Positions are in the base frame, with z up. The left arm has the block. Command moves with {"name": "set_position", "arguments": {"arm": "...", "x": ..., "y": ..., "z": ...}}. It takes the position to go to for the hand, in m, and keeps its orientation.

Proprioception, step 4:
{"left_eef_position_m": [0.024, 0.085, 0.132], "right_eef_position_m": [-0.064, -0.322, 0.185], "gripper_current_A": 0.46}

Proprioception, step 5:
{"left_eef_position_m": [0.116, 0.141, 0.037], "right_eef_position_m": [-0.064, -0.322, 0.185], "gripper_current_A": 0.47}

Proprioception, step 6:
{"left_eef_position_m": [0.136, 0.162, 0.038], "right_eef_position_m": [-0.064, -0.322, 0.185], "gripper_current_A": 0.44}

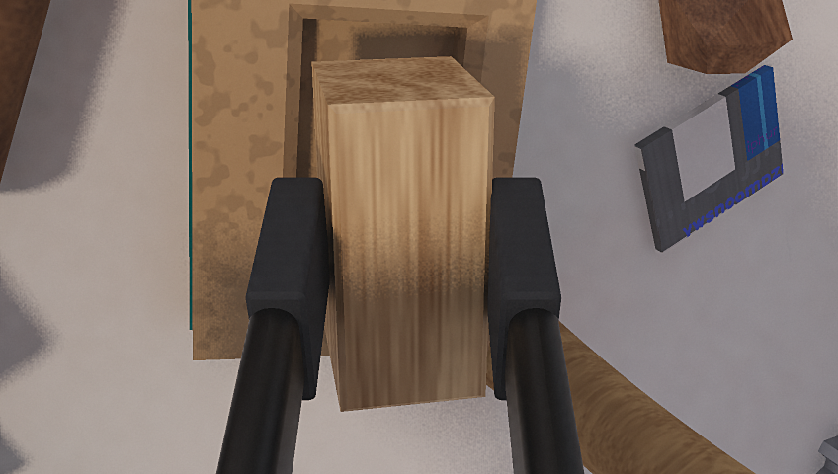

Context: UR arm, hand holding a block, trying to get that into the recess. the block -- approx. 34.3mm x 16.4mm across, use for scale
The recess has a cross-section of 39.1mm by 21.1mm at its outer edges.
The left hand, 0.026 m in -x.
{"name": "set_position", "arguments": {"arm": "left", "x": 0.110, "y": 0.162, "z": 0.038}}
